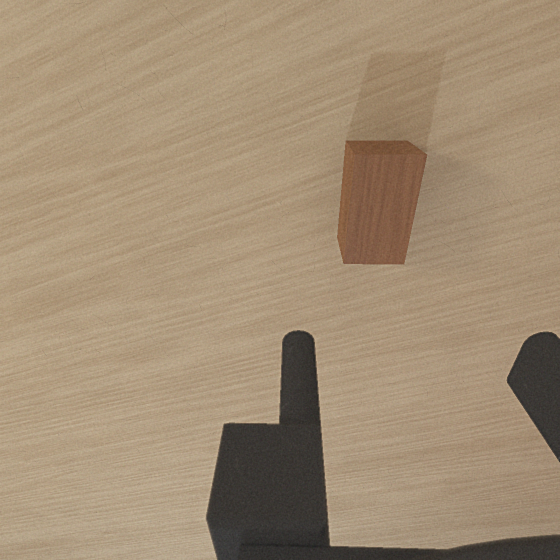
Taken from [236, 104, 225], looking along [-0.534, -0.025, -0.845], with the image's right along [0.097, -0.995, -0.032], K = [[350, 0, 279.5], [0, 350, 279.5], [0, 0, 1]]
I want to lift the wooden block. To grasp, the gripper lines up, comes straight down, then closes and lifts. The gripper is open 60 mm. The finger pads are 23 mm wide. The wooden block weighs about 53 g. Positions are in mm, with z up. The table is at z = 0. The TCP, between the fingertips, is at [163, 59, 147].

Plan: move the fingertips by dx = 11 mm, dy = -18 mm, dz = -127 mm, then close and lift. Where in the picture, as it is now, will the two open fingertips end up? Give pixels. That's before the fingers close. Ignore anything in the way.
[335, 194] and [437, 193]

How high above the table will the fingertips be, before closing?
19 mm

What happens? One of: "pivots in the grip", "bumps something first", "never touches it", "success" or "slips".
success

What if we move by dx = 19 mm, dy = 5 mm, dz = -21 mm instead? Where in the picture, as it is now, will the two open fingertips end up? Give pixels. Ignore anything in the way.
[303, 268] and [489, 268]

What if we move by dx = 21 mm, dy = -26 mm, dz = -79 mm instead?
[367, 209] and [498, 208]

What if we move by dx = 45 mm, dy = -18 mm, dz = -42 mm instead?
[379, 179] and [559, 177]

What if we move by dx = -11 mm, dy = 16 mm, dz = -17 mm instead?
[264, 342] and [432, 343]

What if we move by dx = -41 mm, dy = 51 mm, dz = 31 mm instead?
[123, 522] and [330, 527]

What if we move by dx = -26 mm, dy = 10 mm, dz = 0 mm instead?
[274, 409] and [451, 412]

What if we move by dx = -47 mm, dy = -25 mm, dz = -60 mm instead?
[343, 344] and [459, 345]
